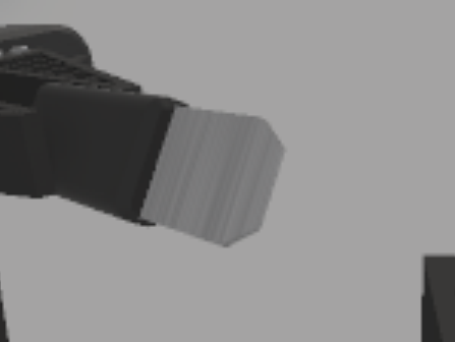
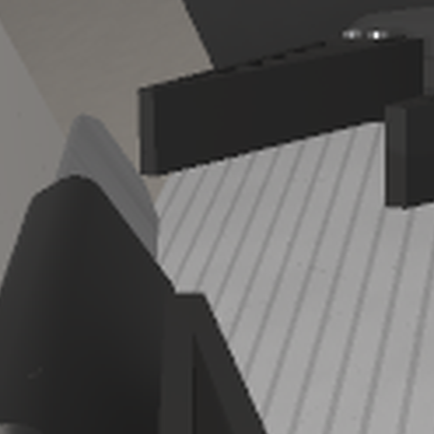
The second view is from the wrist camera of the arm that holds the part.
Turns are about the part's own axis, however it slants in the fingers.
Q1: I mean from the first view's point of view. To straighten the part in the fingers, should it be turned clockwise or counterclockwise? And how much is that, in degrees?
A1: counterclockwise, 32 degrees
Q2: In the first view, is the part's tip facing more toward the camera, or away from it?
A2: toward
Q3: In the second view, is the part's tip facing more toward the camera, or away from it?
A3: away
